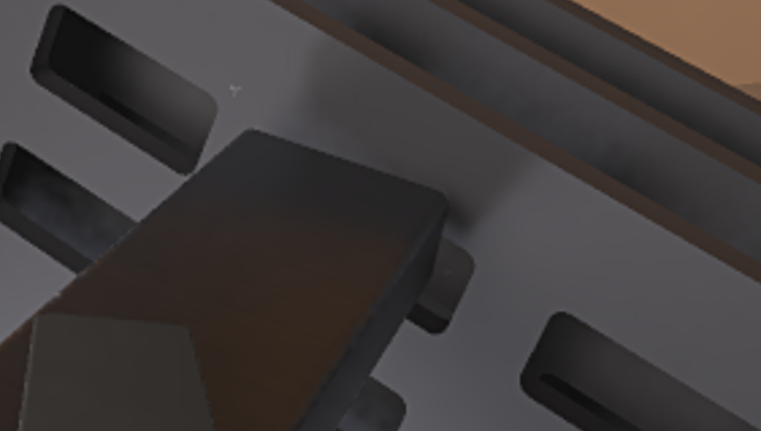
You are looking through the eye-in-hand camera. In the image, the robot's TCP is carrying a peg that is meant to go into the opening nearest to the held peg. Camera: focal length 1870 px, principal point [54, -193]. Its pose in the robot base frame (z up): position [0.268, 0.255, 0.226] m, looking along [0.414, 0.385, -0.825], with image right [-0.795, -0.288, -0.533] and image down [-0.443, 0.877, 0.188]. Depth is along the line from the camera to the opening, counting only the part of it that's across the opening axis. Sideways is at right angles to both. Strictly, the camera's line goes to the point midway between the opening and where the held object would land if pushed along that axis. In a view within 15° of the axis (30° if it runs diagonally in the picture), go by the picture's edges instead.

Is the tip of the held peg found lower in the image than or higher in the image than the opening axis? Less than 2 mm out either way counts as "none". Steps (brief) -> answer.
Tip at [333, 206], opening at [363, 240]
Gap along the axis ≈ 4.2 mm
Pushed straight in, it lands at [348, 192]
Its miss has a component of 45.0 px toward the top of the picture
Scale that way ≈ 9.17 px/mm
Offset = 45.0 / 9.17 = 4.9 mm
Answer: higher
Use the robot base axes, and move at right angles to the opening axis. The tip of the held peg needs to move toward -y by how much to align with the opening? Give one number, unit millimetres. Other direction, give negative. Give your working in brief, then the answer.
Move toward the bottom of the picture ≈ 4.9 mm, along [-0.94, 0.33, 0.00]
Move further from the camera ≈ 2.8 mm, along [0.33, 0.94, 0.00]
y: 4.9 × 0.33 + 2.8 × 0.94 = 4.2 mm
Answer: -4.2
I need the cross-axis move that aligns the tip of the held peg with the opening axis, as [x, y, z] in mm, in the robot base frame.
[-3.7, 4.3, 0.0]
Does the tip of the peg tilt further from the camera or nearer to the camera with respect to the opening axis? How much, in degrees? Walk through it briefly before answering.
Tip at [333, 206]
30 mm back along its center line: [252, 299]
If it were straight, that would be at [207, 317]
The difference has a component of 42.9 px nearer to the camera
At about 8.22 px/mm, that's 42.9 / 8.22 = 5.2 mm
Its rear end leans asin(5.2 / 30) = 10° that way, so its tip points further from the camera
Answer: 10° further
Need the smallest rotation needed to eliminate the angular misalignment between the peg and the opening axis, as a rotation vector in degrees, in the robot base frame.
[-8, 6, 0]
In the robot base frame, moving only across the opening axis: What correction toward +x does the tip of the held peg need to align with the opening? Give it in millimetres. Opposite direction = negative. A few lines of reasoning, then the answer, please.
Move toward the bottom of the picture ≈ 4.9 mm, along [-0.94, 0.33, 0.00]
Move further from the camera ≈ 2.8 mm, along [0.33, 0.94, 0.00]
x: 4.9 × -0.94 + 2.8 × 0.33 = -3.7 mm
Answer: -3.7
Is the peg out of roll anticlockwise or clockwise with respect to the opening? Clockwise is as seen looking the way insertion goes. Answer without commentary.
anticlockwise
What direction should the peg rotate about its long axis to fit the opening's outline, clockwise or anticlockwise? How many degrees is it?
11° clockwise
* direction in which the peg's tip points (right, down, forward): [0.39, -0.11, 0.91]
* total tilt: 11°
